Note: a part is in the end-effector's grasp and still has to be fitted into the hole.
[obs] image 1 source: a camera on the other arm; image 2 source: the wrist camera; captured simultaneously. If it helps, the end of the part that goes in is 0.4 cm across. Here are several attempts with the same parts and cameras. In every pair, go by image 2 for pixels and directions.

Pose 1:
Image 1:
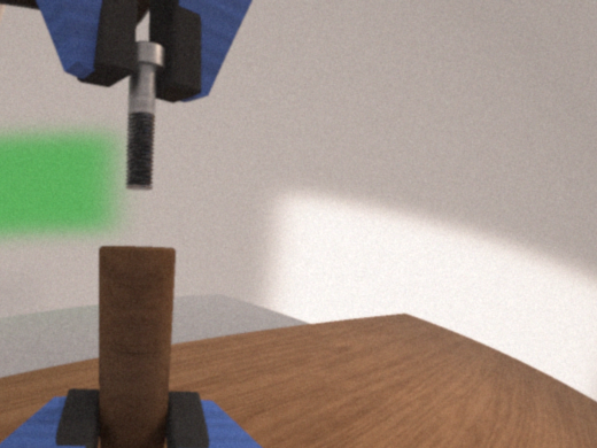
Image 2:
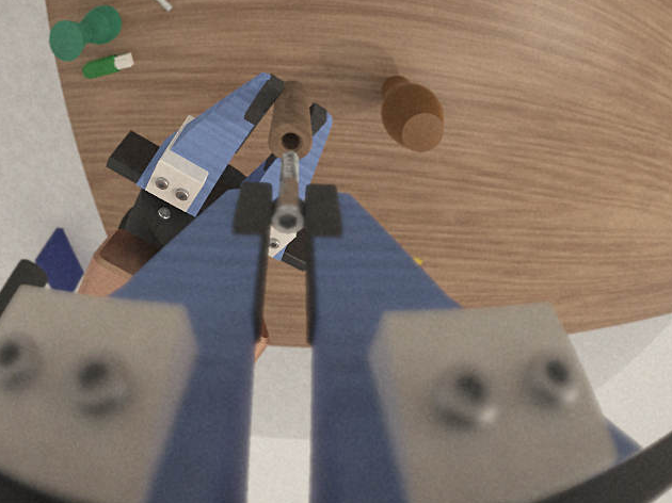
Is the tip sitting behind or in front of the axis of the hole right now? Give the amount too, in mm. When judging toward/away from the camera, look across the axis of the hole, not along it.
0.0 mm
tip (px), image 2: (289, 158)
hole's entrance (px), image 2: (290, 142)

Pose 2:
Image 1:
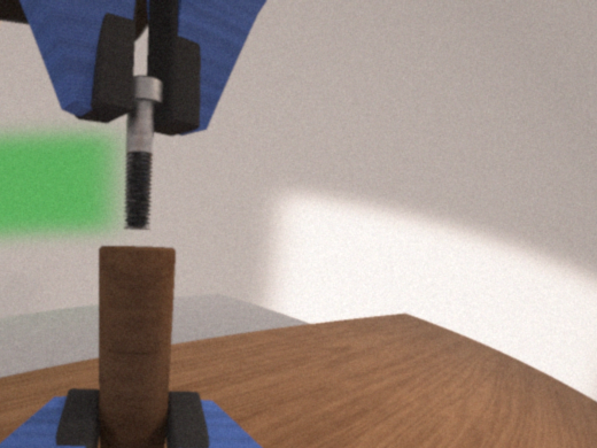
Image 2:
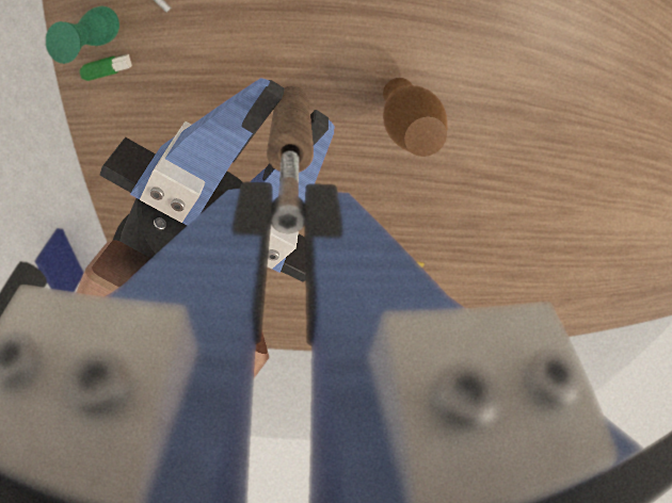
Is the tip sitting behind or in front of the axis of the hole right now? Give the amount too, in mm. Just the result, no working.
in front, 0.2 mm
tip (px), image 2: (289, 158)
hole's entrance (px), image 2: (290, 154)

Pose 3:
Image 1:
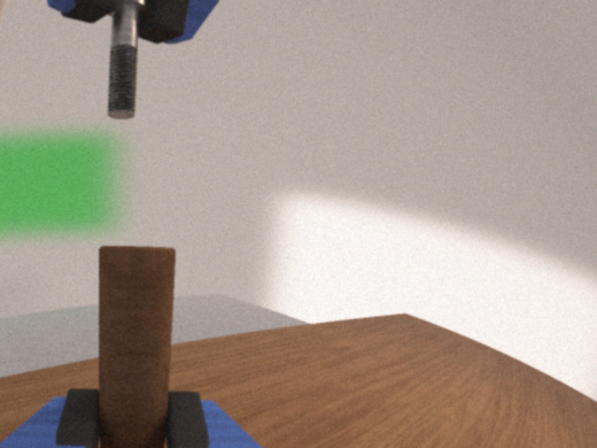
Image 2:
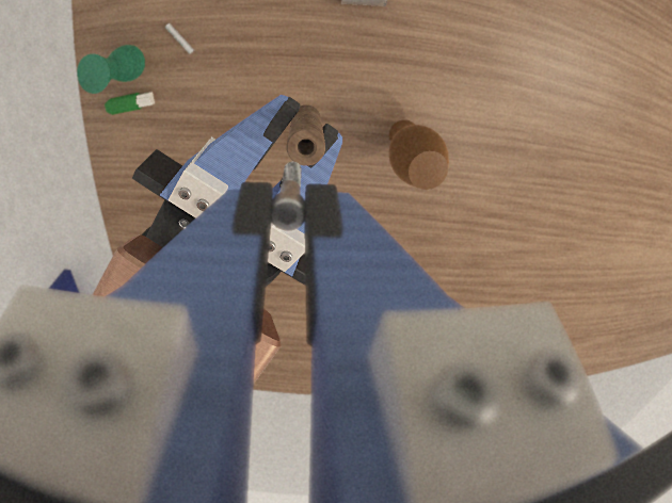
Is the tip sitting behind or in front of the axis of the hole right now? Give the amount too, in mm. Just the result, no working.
in front, 0.5 mm
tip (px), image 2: (292, 169)
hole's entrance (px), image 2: (305, 147)

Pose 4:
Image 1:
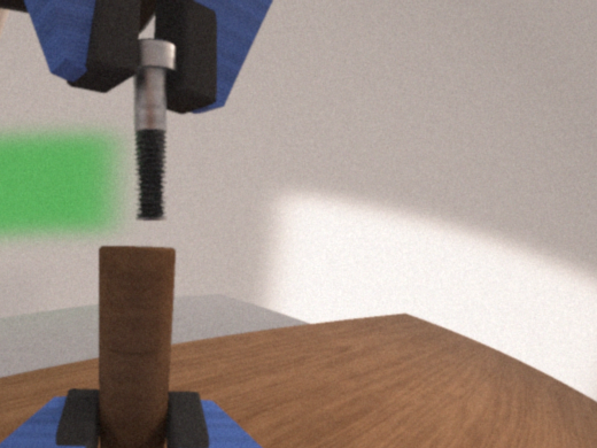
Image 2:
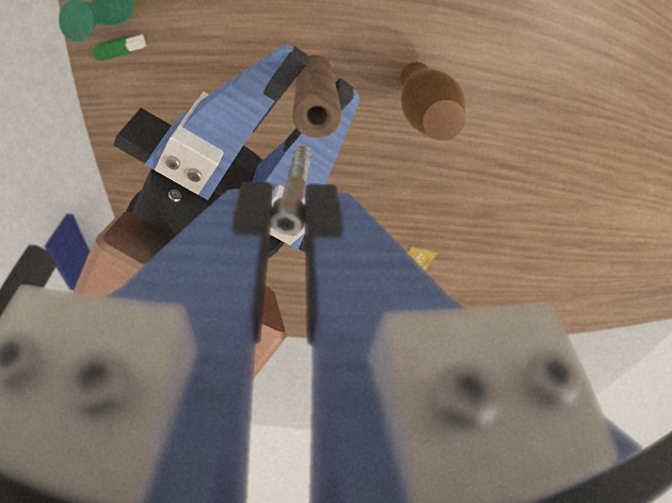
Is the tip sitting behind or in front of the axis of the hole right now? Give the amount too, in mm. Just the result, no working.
behind, 7.0 mm
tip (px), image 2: (303, 151)
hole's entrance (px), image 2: (317, 116)
